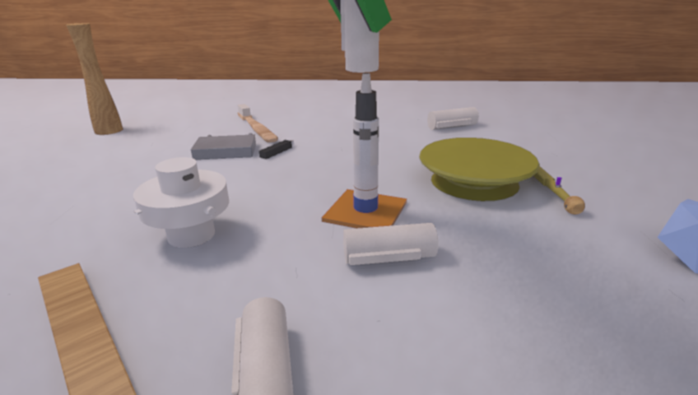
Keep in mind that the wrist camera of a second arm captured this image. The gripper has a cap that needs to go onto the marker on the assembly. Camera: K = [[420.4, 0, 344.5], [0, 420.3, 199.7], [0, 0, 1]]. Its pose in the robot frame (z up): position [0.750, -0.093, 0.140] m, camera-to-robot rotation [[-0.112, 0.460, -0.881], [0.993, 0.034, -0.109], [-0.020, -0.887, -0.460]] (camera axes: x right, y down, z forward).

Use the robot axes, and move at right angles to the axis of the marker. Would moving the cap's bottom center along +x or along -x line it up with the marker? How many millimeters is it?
Can't tell exactly from this view: probably between 8.0 mm -x and 4.0 mm +x. I'd look again from closer, or from another side.

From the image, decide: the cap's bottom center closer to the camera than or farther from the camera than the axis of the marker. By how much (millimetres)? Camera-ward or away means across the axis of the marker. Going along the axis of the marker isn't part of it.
Unclear from this view: probably between 7.0 mm closer and 6.0 mm farther. I'd look again from closer, or from another side.

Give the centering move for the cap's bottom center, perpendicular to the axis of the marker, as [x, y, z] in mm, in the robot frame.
[1.1, 2.5, 0.0]

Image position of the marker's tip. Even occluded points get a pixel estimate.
[366, 73]

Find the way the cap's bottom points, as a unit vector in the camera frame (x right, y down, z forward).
[0.02, 0.89, 0.46]

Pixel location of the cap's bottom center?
[362, 69]

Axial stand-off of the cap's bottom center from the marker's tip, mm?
2.1 mm

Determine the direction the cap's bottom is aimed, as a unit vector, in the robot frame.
[0.00, 0.00, -1.00]

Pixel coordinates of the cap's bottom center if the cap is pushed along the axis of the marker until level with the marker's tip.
[362, 73]

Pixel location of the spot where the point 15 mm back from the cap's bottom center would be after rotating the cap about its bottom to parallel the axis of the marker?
[361, 42]

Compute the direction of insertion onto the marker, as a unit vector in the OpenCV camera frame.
[0.02, 0.89, 0.46]

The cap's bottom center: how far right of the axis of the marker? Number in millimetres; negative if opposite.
-2.4

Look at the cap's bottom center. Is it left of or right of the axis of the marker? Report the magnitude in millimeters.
2.4 mm left
